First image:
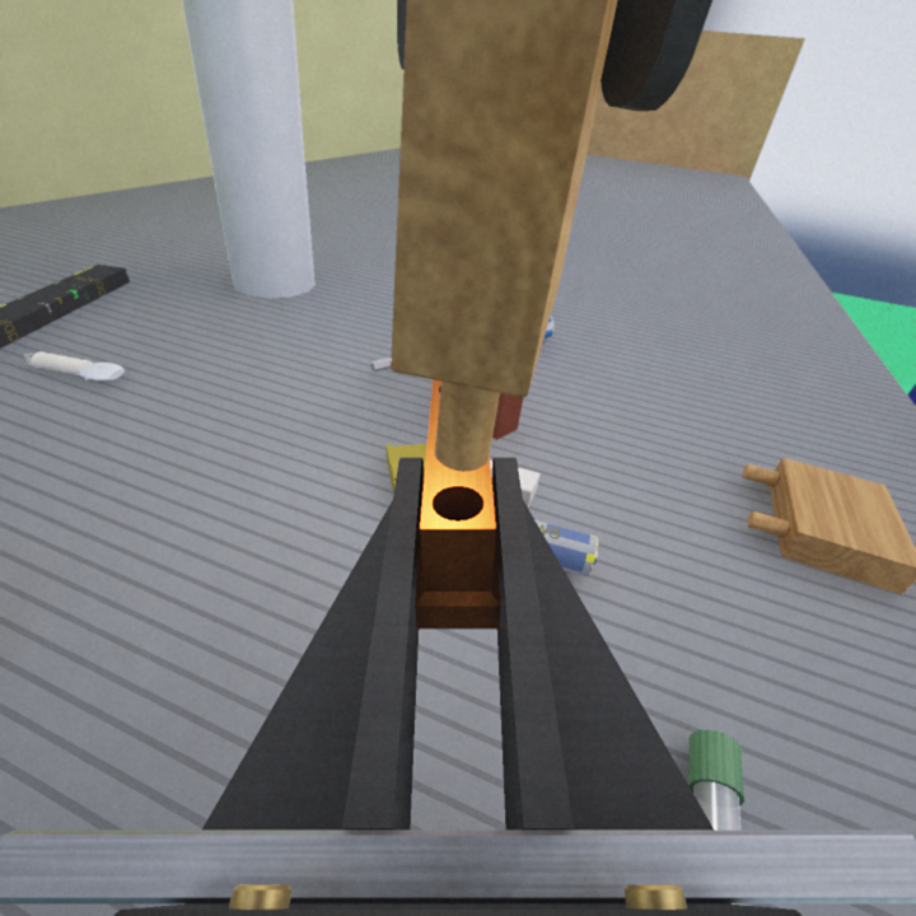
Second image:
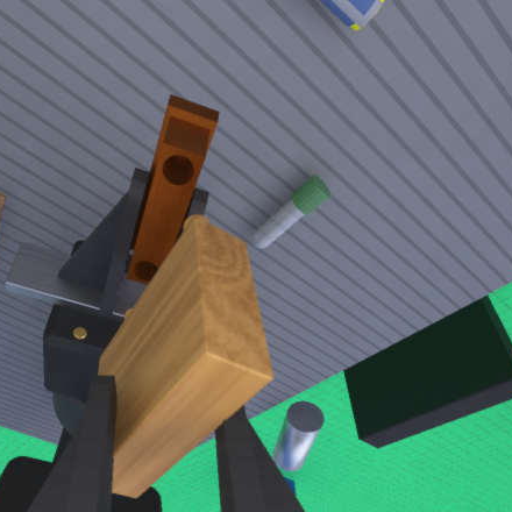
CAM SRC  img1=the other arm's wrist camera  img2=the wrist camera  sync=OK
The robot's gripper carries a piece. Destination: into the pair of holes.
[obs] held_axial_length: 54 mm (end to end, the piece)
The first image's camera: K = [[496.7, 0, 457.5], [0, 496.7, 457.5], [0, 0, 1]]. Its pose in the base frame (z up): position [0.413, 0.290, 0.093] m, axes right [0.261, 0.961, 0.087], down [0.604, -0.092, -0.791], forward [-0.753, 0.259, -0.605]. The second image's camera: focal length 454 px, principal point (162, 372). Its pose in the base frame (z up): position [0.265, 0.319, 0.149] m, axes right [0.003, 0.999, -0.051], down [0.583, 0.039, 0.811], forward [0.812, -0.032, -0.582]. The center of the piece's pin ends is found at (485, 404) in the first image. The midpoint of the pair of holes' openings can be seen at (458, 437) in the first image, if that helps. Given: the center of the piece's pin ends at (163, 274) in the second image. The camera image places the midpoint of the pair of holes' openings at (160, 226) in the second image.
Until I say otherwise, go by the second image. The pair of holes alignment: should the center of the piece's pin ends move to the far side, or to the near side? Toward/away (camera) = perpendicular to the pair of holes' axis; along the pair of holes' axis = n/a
near side
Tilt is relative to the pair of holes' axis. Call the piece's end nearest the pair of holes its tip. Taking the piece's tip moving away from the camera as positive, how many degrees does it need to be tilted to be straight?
-5.2°
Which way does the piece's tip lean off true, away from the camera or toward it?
Away
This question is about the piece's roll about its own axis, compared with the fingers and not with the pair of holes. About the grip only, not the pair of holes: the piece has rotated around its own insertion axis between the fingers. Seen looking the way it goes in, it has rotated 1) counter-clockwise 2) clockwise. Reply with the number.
2
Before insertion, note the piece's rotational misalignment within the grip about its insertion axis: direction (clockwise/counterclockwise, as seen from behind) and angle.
Clockwise, 29.3°
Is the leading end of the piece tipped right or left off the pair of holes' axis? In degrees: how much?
left, 6.9°
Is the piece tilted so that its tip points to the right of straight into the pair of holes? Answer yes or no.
no
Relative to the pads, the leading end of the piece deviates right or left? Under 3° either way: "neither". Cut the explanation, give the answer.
neither
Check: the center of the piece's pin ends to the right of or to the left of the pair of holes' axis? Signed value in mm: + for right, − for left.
3.6
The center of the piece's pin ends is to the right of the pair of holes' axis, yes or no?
yes
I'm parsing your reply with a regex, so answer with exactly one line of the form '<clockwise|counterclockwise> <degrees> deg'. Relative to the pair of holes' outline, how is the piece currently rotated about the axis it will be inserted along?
clockwise 13.5 deg
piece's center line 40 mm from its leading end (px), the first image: (535, 84)
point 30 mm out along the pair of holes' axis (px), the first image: (458, 264)
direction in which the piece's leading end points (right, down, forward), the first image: [-0.11, 0.85, 0.52]
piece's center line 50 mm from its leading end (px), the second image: (164, 423)
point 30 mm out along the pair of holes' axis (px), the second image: (143, 301)
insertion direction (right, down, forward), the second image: [0.13, -0.79, 0.60]
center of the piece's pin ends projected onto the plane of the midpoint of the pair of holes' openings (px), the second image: (168, 249)
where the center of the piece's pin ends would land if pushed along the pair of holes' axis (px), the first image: (483, 460)
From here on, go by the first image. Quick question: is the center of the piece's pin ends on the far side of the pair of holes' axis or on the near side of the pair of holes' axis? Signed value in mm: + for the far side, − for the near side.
-6.6
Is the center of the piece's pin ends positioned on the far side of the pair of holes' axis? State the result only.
no
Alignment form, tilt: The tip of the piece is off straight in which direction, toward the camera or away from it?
The tip is off straight by 6.0° toward the camera.
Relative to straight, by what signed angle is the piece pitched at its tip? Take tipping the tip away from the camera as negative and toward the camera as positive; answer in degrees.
+6.0°
